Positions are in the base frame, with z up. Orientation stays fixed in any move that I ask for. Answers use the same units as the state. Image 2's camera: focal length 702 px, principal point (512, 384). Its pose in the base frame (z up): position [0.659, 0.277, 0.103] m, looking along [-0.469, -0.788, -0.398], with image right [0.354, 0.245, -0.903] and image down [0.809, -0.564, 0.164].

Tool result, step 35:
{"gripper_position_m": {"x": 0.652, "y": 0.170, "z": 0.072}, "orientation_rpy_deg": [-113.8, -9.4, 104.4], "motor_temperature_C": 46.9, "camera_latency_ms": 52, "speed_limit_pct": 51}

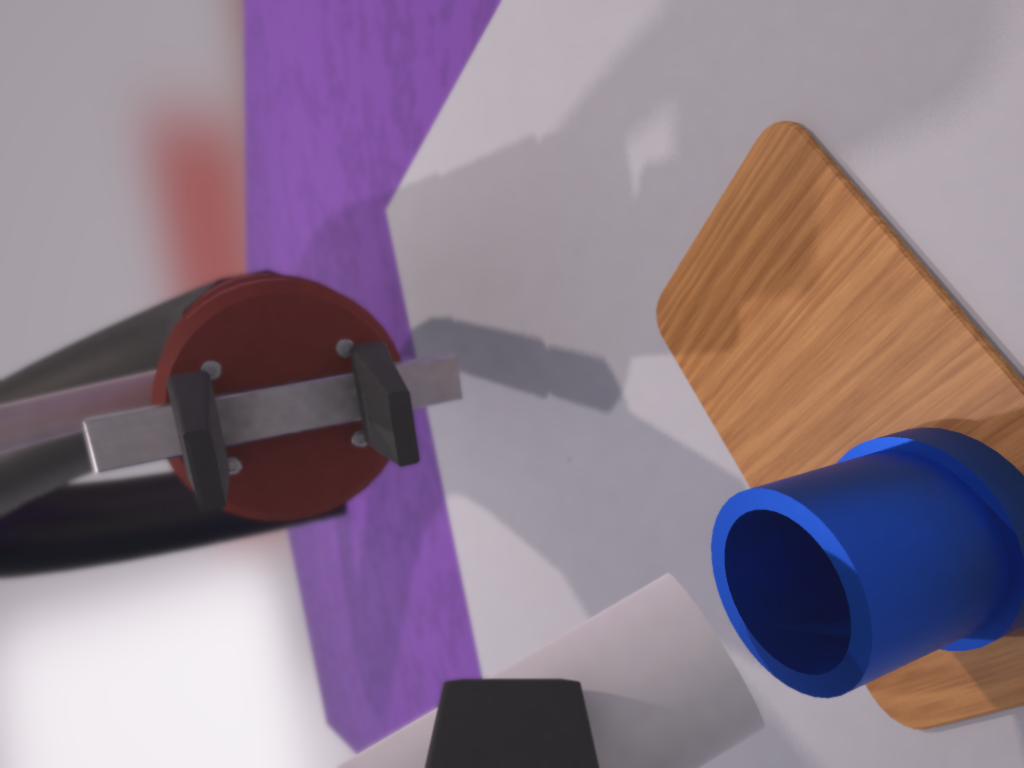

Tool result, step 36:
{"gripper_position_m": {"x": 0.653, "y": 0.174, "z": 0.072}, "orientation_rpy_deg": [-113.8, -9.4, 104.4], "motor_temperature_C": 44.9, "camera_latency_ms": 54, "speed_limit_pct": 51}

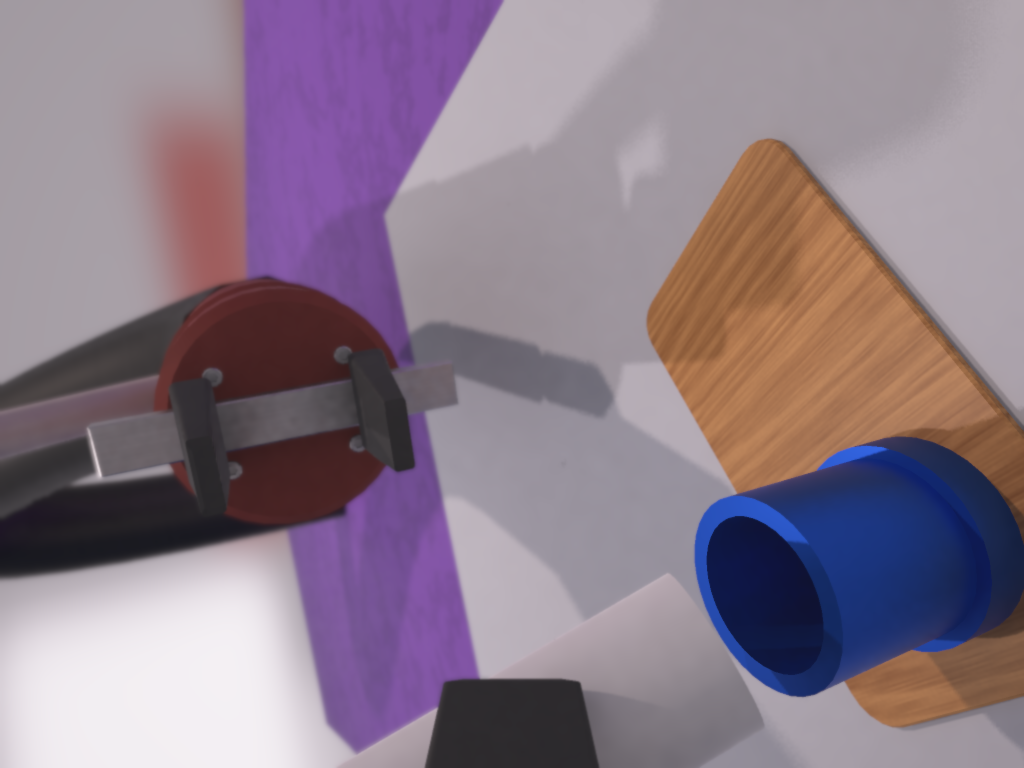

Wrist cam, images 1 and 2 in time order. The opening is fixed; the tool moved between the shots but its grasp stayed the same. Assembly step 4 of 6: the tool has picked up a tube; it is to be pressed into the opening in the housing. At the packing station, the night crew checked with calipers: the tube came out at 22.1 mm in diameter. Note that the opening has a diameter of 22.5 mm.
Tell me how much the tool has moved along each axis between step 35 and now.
{"x": 0.001, "y": 0.004, "z": 0.000}
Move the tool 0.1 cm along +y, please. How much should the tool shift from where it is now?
{"x": 0.000, "y": 0.001, "z": 0.000}
